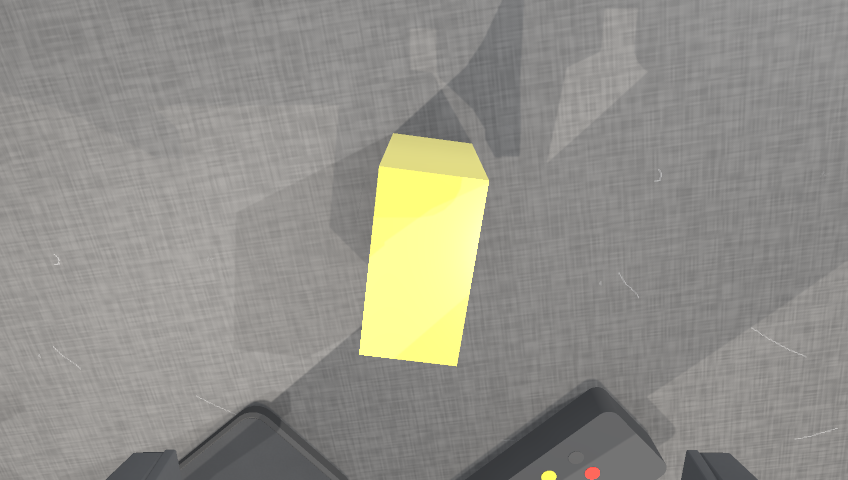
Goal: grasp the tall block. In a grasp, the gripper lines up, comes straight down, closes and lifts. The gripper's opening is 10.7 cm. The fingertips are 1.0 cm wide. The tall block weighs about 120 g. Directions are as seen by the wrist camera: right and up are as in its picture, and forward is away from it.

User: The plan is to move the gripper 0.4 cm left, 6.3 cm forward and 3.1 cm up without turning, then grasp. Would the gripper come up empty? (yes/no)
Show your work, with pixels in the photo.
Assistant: Open fingertips: (252, 293) and (577, 293)
Their height above the table: 5.7 cm
Way in: clear.
The fingers overlap it by 0.9 cm from their tips.
Width at the pads: 3.3 cm
Once gripped, the pads press on it about 10° from head-on.
Weight: about 120 g
Center of mass: (421, 237), 1.1 cm horizontally from the middle of where it's gripped
The pads can hold that.
Answer: no
